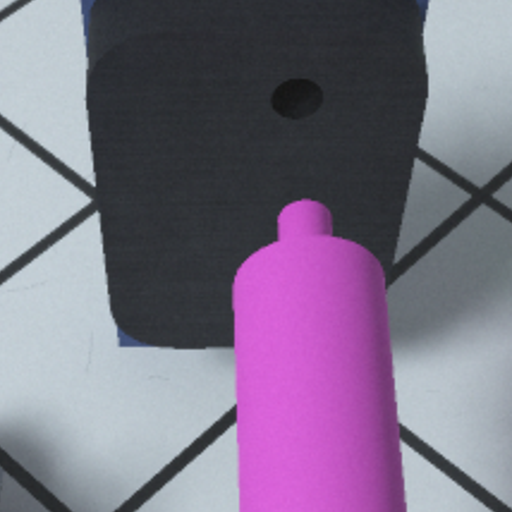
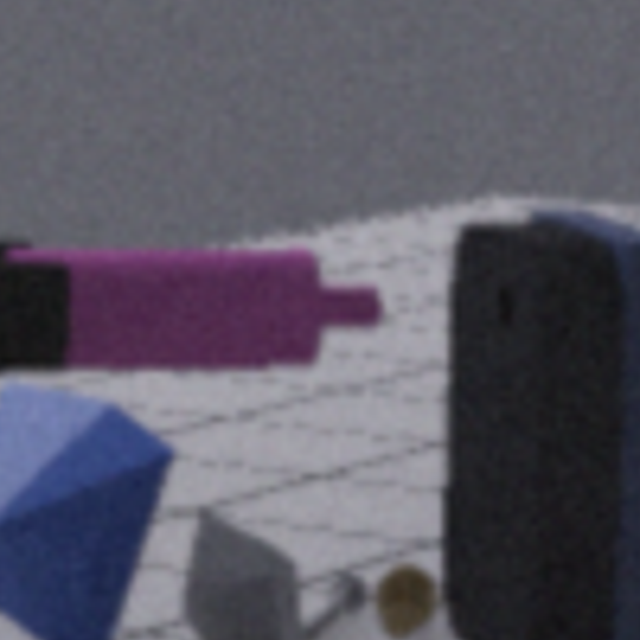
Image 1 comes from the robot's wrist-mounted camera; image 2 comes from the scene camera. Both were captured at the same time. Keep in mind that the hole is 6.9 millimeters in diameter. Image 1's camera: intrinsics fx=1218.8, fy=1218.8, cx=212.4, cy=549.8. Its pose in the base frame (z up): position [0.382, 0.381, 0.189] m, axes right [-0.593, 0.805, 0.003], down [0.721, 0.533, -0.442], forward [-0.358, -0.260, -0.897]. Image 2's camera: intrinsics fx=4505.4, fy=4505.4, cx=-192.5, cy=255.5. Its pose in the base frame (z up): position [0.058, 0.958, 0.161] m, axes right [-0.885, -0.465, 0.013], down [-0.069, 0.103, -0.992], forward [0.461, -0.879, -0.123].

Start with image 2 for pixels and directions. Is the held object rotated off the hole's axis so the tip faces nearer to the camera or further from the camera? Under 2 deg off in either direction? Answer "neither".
neither

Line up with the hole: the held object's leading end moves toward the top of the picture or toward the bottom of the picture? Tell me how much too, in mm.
0.0 mm

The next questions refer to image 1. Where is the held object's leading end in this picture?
(304, 217)

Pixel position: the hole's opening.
(297, 99)

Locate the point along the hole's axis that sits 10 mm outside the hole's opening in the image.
(300, 157)

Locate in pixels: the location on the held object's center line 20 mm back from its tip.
(312, 351)

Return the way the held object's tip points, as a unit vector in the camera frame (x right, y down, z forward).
[-0.01, -0.90, 0.44]

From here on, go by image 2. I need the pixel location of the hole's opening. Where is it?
(505, 306)

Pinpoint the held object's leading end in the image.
(376, 307)

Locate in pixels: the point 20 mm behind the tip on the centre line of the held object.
(246, 309)

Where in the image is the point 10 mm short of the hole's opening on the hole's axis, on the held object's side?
(441, 307)

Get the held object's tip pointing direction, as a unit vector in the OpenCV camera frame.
[0.99, -0.01, 0.16]

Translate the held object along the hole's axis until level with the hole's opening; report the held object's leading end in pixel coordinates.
(505, 306)

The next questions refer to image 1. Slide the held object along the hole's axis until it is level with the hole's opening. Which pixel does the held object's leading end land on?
(297, 99)
